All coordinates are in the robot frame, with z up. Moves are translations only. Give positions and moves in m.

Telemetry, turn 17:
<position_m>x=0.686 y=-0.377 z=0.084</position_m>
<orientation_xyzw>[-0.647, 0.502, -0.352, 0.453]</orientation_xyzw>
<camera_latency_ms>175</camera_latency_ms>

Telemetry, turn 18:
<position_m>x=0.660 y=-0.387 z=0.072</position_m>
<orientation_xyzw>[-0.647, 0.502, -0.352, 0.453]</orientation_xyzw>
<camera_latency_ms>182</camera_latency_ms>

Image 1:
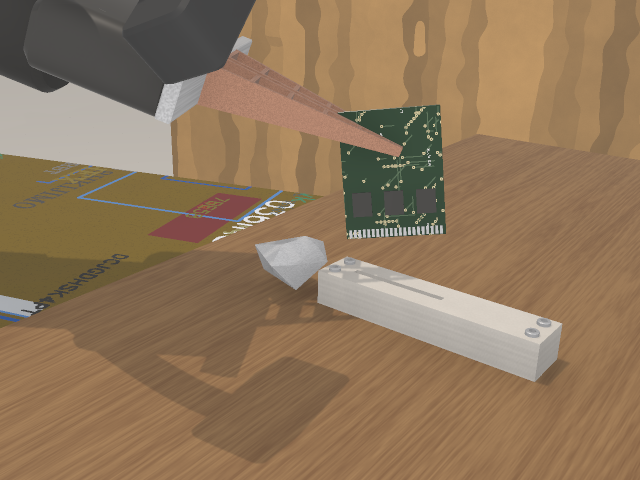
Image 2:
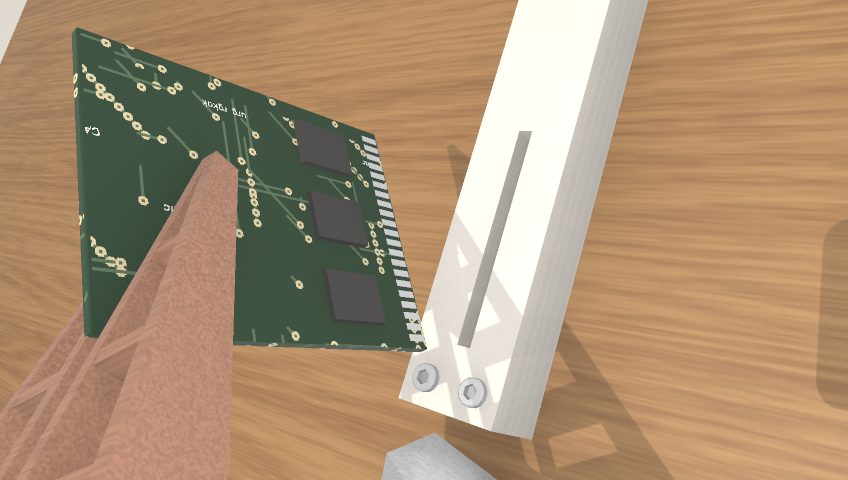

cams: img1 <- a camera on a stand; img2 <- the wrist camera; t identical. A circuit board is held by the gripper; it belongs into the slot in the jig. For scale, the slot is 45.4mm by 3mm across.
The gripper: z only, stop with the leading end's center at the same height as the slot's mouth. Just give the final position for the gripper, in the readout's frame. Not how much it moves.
x=0.660 y=-0.387 z=0.054

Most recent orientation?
[-0.647, 0.502, -0.352, 0.453]

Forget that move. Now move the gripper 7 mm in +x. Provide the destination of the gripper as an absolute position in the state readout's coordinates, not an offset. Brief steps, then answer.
Now at x=0.660 y=-0.387 z=0.072
Move by x=0.007 y=0.000 z=0.000
x: 0.660 + 0.007 = 0.667
y: -0.387 + 0.000 = -0.387
z: 0.072 + 0.000 = 0.072
Final answer: x=0.667 y=-0.387 z=0.072

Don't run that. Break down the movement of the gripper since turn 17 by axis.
x=-0.026 y=-0.010 z=-0.012
